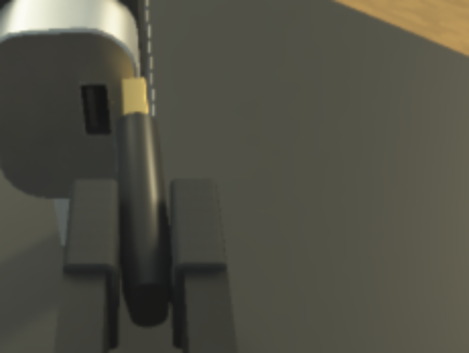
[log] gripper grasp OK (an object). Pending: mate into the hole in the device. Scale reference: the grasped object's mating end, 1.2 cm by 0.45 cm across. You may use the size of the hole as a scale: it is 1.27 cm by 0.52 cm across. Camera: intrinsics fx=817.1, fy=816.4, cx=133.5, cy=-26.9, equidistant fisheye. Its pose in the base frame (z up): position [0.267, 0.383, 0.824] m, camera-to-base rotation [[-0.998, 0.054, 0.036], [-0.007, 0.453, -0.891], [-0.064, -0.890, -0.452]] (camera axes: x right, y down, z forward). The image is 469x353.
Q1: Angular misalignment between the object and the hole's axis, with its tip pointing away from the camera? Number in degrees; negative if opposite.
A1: -2
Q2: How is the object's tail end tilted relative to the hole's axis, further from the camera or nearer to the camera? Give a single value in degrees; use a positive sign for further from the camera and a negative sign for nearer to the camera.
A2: +2
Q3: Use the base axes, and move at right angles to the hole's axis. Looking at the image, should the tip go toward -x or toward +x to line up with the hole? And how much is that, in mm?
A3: 8 mm +x
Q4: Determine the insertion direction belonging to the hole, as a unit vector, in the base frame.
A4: [0.00, -1.00, 0.00]
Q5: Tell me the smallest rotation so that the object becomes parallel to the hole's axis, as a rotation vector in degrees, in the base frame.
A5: [3, 0, -3]
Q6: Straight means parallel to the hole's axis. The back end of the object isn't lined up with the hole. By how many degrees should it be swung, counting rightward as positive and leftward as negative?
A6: -3°
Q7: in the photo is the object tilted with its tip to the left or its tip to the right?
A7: left
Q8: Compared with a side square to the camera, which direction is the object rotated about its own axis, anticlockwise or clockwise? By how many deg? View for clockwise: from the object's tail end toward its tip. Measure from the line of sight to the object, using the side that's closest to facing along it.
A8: 3° clockwise
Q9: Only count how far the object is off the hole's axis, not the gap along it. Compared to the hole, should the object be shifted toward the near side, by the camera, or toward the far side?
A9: Toward the far side, 4 mm.
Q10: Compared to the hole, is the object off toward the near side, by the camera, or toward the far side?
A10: Toward the near side, 4 mm.
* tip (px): (133,102)
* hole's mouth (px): (96,110)
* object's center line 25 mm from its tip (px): (140,190)
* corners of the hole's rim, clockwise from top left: (80,84), (106,83), (111,134), (86,135)
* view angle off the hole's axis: 37°
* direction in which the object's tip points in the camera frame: [-0.05, -0.49, 0.87]
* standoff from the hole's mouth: 2 mm
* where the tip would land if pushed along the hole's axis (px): (133,96)
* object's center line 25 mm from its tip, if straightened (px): (132,186)
